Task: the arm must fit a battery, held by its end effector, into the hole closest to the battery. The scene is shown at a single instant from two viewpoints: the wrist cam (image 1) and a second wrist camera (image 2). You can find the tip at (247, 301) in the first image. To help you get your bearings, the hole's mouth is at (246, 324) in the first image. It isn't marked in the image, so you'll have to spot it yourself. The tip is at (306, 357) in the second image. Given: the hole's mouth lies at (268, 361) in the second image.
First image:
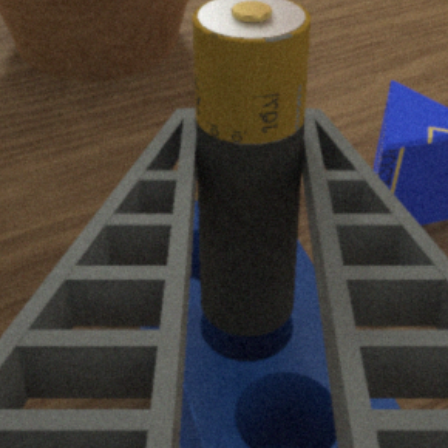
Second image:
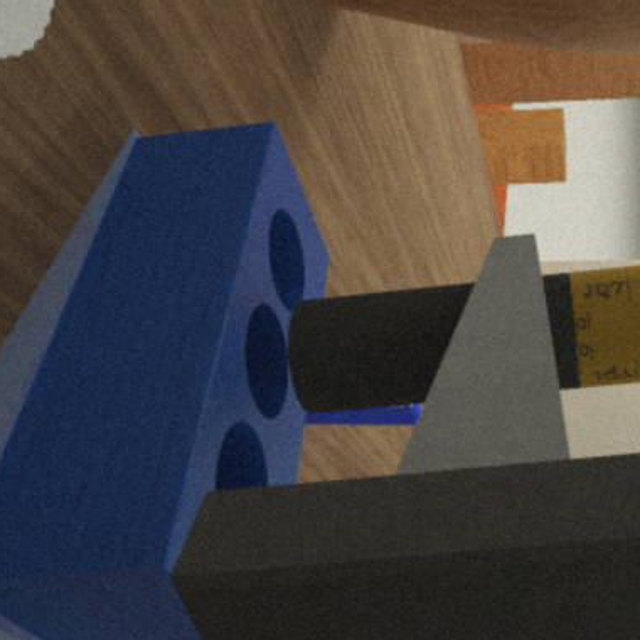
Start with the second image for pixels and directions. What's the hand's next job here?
It's lined up and straight, so slide it straight in.
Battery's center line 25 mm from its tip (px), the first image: (248, 214)
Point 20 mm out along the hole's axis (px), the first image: (247, 258)
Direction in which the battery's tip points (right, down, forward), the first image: [0.00, 0.86, 0.51]
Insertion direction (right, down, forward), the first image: [0.00, 0.86, 0.51]
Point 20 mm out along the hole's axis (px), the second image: (374, 350)
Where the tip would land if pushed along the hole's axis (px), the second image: (268, 360)
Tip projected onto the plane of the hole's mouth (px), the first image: (246, 323)
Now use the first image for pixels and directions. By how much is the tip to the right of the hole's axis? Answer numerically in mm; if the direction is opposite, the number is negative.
+0.1
